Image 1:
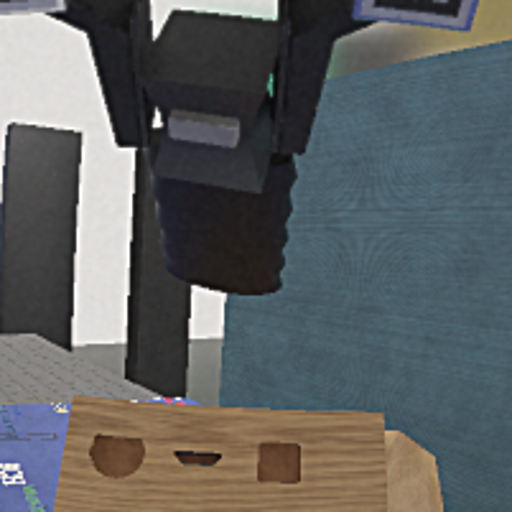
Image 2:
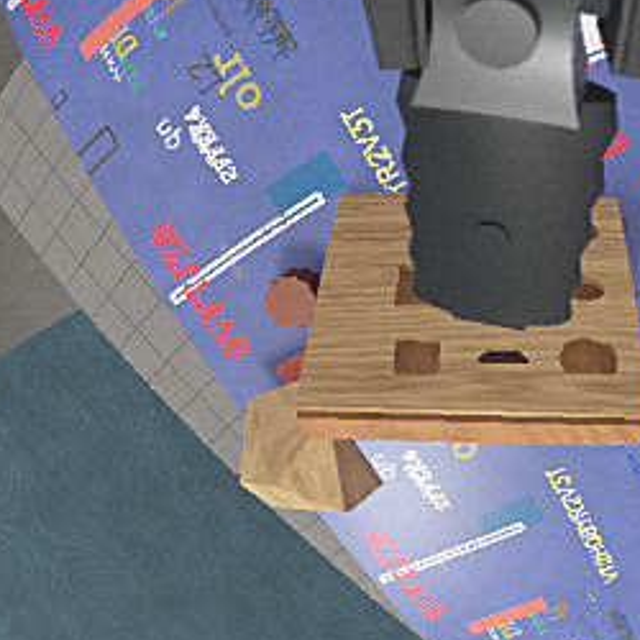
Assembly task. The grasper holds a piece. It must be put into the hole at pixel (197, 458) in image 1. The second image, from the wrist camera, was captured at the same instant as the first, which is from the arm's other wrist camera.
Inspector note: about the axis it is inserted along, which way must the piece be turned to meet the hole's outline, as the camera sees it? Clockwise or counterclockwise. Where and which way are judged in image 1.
counterclockwise
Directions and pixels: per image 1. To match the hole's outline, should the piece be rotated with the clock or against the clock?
against
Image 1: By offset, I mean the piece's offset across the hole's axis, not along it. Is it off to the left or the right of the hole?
right
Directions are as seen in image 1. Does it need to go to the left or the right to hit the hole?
left
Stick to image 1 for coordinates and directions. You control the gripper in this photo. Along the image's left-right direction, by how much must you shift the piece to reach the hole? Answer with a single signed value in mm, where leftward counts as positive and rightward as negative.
+7.2 mm
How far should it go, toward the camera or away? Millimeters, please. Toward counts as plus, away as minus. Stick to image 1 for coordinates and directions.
+29.3 mm
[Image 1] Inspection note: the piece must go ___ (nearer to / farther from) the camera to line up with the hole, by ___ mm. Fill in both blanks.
Nearer to, 29.3 mm
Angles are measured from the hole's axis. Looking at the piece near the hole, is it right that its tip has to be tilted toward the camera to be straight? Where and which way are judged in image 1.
Yes
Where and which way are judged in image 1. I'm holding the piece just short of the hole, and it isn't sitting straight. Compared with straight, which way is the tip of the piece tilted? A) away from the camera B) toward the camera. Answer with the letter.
A
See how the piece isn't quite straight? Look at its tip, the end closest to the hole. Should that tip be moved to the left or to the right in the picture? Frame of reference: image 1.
Left
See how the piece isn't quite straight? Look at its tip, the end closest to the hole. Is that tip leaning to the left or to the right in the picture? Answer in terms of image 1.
Right
